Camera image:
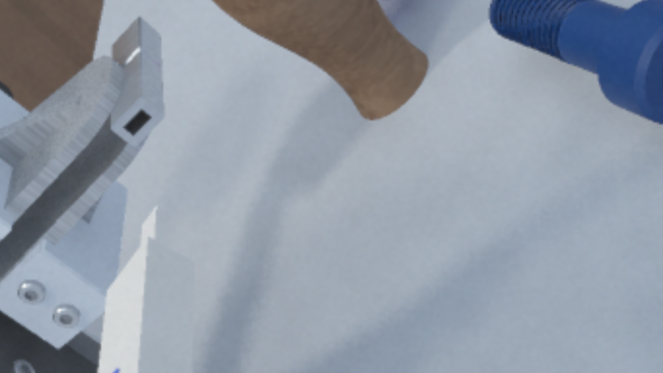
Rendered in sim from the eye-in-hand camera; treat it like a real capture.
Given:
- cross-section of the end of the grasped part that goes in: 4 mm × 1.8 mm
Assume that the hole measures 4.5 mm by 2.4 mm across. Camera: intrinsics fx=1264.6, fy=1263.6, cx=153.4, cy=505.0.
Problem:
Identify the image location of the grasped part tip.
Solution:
(154, 218)
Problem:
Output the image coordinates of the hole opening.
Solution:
(137, 122)
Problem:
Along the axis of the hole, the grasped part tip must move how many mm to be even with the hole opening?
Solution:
25.0 mm
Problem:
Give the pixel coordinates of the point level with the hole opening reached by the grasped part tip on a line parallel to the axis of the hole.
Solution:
(151, 130)
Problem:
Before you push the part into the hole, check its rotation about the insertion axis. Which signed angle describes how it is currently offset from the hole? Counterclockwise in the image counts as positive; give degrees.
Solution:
+11°
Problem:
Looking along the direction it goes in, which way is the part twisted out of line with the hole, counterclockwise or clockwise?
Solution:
It's twisted 11° counterclockwise out of line.
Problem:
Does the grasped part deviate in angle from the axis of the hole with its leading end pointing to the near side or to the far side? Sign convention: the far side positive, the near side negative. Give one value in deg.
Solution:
0
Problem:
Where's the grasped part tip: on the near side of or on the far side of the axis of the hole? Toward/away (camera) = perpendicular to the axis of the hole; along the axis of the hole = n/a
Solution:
Far side
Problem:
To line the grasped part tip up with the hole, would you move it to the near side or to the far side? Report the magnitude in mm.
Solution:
Near side, 1.5 mm
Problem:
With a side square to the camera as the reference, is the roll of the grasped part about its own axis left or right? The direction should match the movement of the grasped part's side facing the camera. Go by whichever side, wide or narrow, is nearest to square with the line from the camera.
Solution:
Right
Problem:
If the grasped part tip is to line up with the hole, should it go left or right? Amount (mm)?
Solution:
Left, 2.3 mm
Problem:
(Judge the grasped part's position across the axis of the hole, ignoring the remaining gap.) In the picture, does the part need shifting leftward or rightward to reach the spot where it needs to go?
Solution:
It needs shifting leftward.
